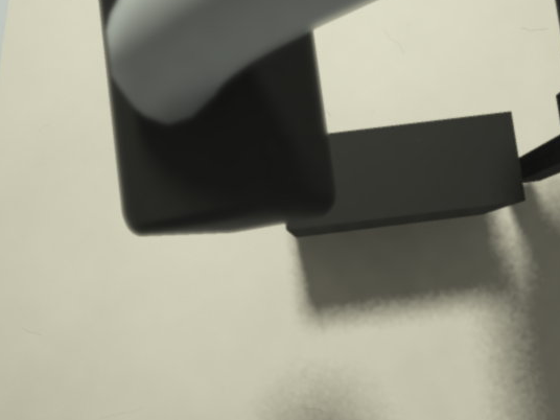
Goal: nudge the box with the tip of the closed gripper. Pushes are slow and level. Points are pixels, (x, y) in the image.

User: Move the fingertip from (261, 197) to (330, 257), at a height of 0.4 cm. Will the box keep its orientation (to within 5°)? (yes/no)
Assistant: no
